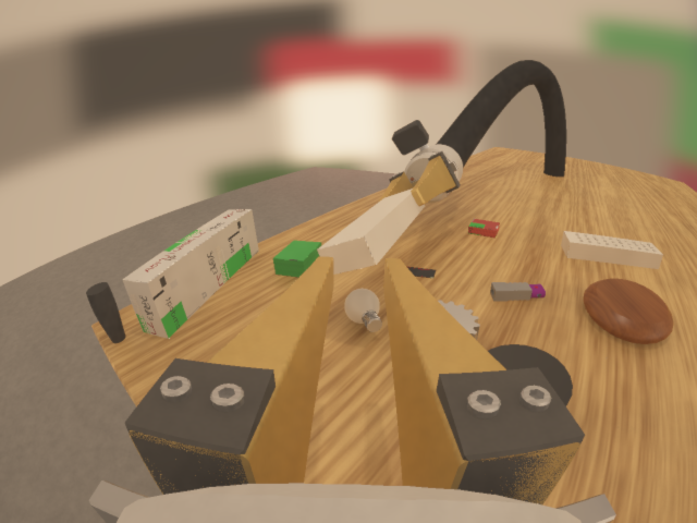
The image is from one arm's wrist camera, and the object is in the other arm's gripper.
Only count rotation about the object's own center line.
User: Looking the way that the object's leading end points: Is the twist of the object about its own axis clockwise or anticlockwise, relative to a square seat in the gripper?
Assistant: anticlockwise
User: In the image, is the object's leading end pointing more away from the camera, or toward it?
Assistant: toward
